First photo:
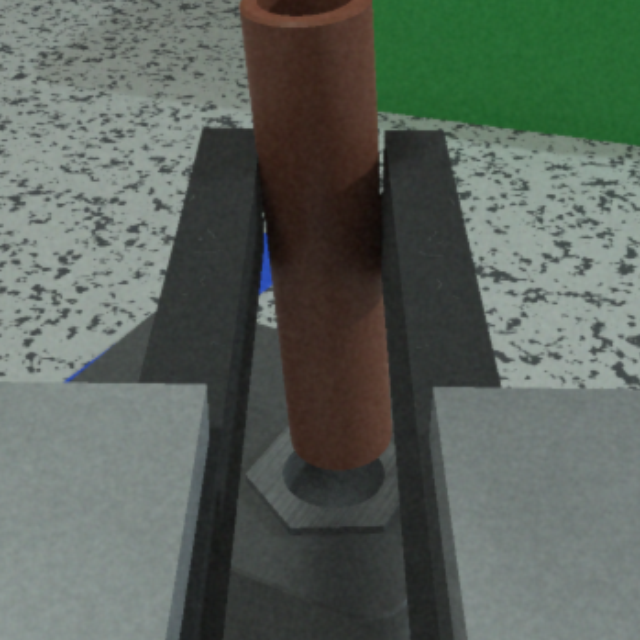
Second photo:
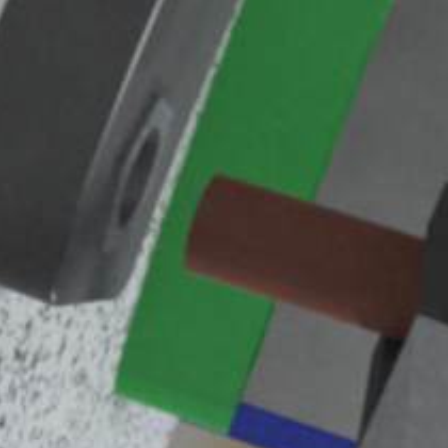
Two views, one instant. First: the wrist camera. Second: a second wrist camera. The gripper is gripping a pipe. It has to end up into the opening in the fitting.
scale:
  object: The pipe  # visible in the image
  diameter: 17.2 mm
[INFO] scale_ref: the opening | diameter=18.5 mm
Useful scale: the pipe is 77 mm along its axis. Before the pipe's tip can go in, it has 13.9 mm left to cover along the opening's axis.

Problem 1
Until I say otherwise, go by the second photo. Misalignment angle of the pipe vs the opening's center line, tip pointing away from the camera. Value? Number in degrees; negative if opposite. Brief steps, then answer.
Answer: If it were straight, the pipe would be seen about 83° from end-on
It's seen about 77° from end-on
Its back end leans 83 - 77 = 6° towards the camera, so its tip points away from the camera
So: +6

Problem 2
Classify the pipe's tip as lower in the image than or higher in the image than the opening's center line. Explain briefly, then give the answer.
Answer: Tip at (203, 222), opening at (139, 177)
Gap along the axis ≈ 13.9 mm
Pushed straight in, it lands at (127, 194)
Its miss has a component of 20.6 px down in the image
Scale that way ≈ 5.94 px/mm
Offset = 20.6 / 5.94 = 3.5 mm
So: Lower

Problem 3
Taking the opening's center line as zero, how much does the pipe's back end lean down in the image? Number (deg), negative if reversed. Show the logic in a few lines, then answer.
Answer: Tip at (203, 222)
30 mm back along its center line: (374, 277)
If it were straight, that would be at (372, 283)
The difference has a component of 6.7 px up in the image
At about 6.05 px/mm, that's 6.7 / 6.05 = 1.1 mm
Its back end leans asin(1.1 / 30) = 2° that way, so its tip points down in the image
So: -2

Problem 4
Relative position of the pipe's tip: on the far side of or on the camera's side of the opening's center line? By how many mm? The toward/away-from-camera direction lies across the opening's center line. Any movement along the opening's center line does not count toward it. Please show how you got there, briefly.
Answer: The second photo: tip at (203, 222), opening at (139, 177)
The first photo: tip at (341, 433), opening at (333, 472)
Let g be the gap along the axis, d the offset away from the second photo's camera, and s the offset downward in the second photo
s ≈ 3.5 mm
In the second photo it looks 12.7 mm out along the axis: 0.98 g + 0.19 d = 12.7
In the first photo it looks 6.5 mm out along the axis: 0.75 g + 0.6 d - 0.27 s = 6.5
Solving: g = 13.9 mm, d = -5.0 mm
So: Camera's side, 5.0 mm
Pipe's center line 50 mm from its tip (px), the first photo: (320, 178)
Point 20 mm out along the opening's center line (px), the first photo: (335, 383)
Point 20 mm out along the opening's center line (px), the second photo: (246, 216)
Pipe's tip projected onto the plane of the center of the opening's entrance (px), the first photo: (339, 495)

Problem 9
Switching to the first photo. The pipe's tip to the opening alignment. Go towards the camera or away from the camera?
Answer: Away

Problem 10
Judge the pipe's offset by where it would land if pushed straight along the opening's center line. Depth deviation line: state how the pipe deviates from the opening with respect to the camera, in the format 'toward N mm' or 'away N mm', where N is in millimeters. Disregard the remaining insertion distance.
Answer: toward 5.9 mm
